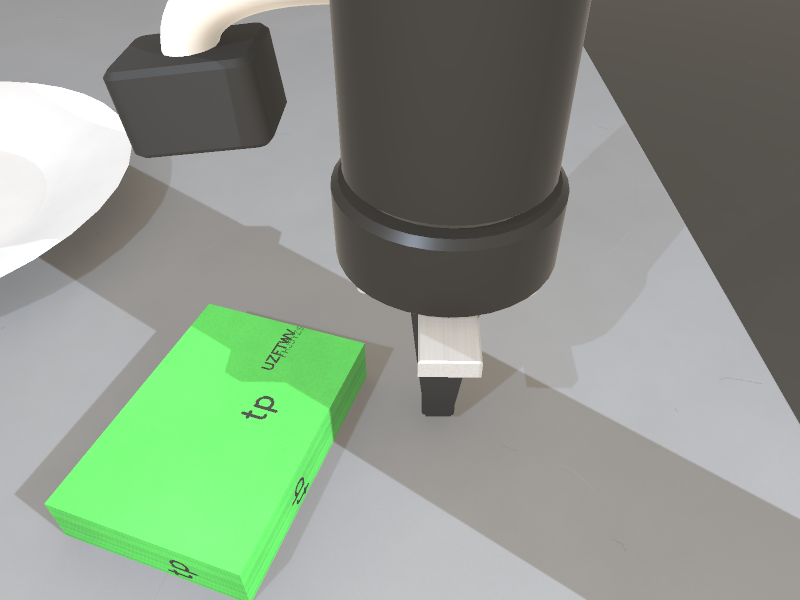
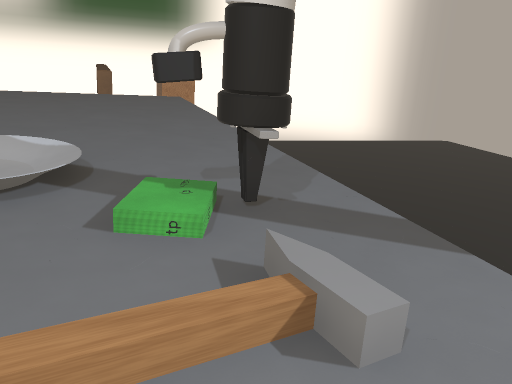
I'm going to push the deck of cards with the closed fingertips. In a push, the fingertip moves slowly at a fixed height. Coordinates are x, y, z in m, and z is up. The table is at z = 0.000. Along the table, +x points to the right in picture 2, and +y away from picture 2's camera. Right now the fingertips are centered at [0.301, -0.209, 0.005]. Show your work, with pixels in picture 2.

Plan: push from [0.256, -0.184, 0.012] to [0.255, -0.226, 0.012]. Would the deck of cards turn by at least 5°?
Center of mass: [171, 204]
Path: [202, 181] to [196, 194]
Looking along the push, its line passes 0.017 m left of the center of mass.
Pushing on the left turns it clockwise.
Answer: Yes.
